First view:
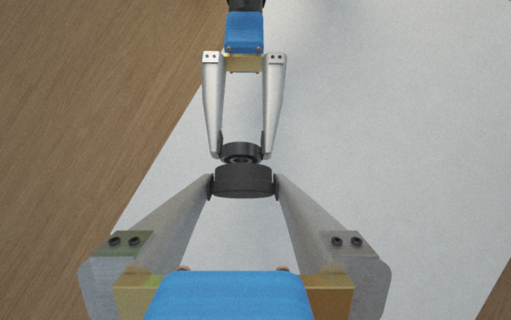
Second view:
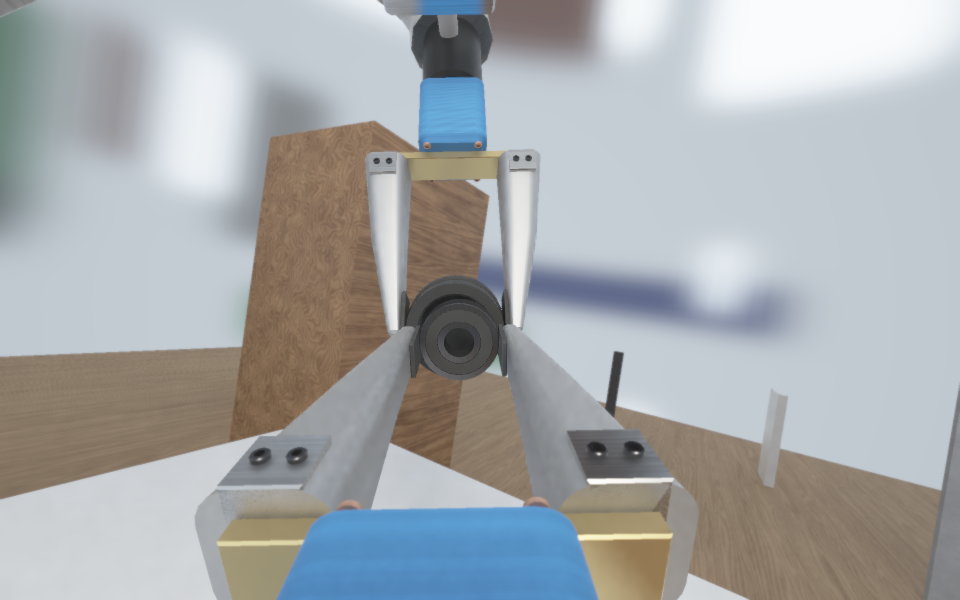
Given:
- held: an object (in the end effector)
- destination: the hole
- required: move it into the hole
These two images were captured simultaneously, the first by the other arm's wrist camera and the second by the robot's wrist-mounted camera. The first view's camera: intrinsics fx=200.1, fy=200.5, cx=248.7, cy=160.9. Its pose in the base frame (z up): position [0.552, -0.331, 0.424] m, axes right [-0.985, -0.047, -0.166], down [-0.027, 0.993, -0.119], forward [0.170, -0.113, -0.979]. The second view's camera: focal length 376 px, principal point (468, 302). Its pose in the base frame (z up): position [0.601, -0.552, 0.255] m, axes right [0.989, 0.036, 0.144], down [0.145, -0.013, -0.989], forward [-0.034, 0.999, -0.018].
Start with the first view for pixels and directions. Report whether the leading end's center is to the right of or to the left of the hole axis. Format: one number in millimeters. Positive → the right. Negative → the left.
-2.6
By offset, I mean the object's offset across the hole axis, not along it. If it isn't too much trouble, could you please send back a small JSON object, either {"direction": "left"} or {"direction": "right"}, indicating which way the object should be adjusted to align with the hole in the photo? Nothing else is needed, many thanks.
{"direction": "right"}
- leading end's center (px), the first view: (240, 160)
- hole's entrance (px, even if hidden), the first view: (243, 170)
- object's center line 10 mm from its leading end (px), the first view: (241, 151)
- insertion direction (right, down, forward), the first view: [0.00, 0.96, -0.29]
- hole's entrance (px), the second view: (455, 331)
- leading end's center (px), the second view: (459, 335)
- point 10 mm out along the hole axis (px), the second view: (454, 336)
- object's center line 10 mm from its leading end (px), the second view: (459, 341)
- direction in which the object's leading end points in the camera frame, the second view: [0.00, -0.18, 0.98]
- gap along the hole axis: 9.6 mm
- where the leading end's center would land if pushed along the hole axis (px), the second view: (459, 331)
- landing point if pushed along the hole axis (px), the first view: (240, 170)
